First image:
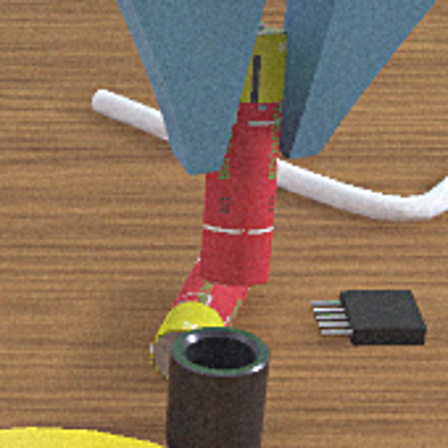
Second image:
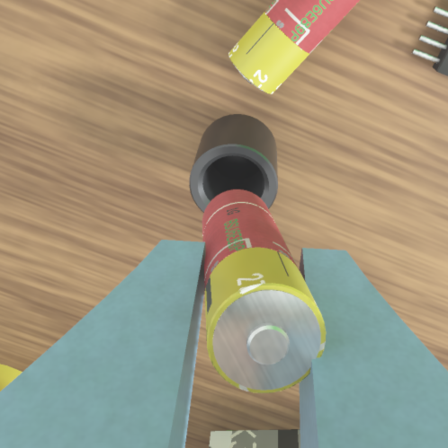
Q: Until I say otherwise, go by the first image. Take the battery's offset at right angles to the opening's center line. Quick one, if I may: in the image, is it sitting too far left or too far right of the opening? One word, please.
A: right
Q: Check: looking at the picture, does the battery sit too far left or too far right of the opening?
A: Too far right
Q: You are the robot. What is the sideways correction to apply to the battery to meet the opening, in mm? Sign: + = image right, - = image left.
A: -1.6 mm
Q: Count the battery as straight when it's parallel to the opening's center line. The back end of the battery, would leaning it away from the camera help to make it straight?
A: No
